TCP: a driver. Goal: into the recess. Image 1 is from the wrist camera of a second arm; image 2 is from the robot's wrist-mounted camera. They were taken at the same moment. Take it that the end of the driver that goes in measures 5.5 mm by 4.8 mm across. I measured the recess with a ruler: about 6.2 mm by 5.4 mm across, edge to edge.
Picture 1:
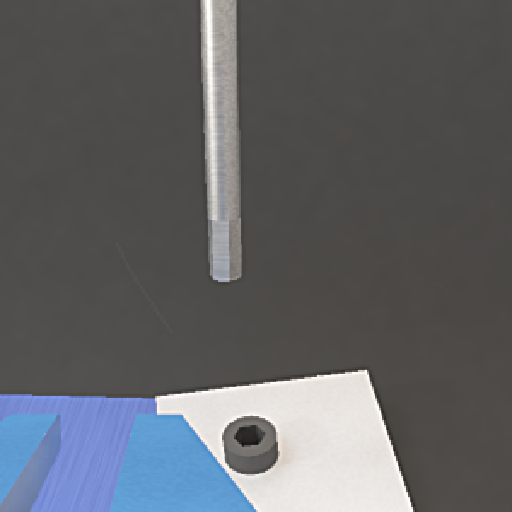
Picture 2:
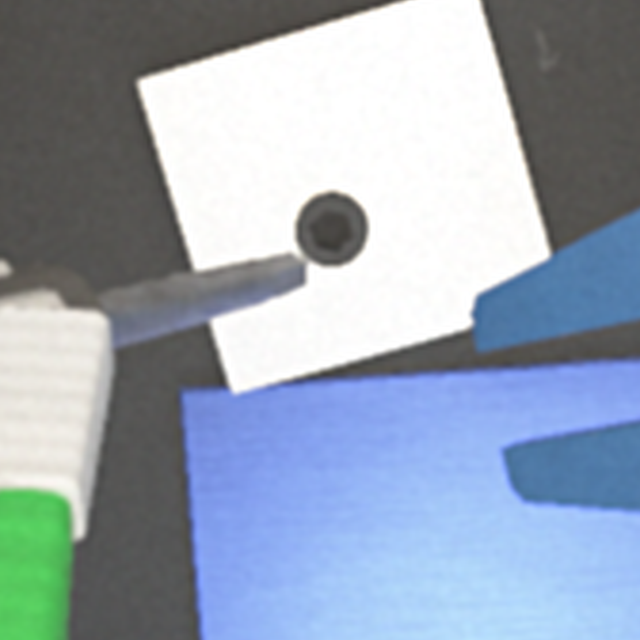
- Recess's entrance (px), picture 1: (249, 435)
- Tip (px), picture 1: (225, 277)
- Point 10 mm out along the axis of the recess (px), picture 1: (245, 397)
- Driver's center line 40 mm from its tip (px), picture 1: (218, 17)
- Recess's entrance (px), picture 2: (331, 231)
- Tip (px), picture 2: (291, 272)
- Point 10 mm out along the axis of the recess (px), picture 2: (329, 237)
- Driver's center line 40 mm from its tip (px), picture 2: (125, 315)
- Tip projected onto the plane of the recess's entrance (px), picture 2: (303, 246)
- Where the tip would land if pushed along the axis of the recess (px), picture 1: (242, 420)

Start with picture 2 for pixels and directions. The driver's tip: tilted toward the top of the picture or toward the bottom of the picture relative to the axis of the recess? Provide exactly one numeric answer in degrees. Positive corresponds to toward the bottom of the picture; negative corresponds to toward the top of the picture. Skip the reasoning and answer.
0

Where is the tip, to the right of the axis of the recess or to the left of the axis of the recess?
Left

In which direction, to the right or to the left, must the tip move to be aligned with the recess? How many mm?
Right, 4 mm

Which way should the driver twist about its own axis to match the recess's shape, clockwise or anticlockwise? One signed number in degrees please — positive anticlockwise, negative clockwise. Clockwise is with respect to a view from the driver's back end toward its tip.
19

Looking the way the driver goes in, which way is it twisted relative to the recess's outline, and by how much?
Clockwise, 19°

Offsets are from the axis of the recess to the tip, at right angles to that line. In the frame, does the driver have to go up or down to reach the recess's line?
It has to go up in the frame.

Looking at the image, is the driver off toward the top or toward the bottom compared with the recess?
It's off toward the bottom of the image.
